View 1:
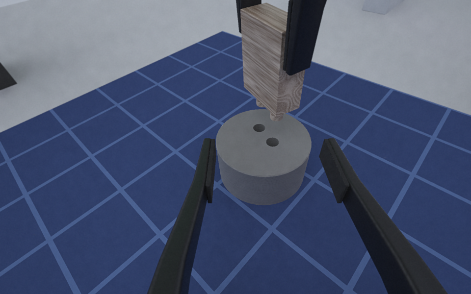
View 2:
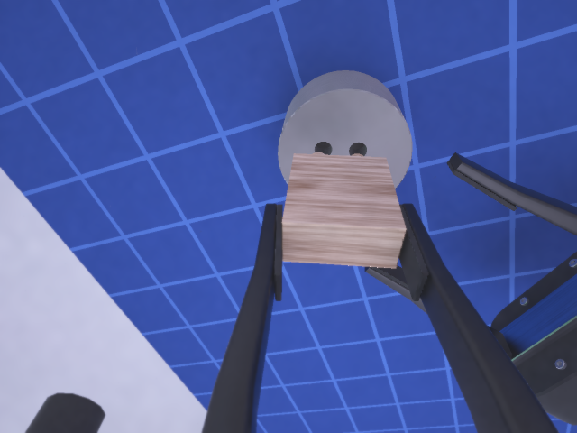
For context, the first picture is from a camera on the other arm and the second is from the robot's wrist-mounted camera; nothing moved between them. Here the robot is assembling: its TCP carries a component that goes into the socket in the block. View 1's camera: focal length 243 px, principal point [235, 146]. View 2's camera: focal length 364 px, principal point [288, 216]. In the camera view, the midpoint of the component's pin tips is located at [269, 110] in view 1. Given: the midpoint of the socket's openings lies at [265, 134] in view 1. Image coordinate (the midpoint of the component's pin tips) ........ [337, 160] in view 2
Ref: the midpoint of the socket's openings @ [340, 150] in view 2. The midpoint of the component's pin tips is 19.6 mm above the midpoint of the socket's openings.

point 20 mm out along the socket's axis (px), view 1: [266, 113]
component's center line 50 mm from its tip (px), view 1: [272, 39]
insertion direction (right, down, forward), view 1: [0.05, 0.68, 0.73]
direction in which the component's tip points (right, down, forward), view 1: [0.07, 0.68, 0.73]
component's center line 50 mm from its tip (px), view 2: [340, 224]
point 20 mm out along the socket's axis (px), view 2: [341, 168]
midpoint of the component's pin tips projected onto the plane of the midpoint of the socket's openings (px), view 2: [336, 143]
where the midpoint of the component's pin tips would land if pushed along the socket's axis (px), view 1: [267, 131]
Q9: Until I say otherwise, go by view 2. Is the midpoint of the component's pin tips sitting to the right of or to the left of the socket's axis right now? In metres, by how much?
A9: left, 0.0019 m
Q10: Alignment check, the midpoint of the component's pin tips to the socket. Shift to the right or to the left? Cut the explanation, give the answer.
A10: right
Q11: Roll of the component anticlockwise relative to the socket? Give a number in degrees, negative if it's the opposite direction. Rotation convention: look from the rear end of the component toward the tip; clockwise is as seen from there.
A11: -0.8
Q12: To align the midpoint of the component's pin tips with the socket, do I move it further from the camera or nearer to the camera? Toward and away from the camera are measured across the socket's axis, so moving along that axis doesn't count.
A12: further
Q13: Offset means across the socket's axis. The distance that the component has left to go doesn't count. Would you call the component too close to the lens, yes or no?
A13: Yes
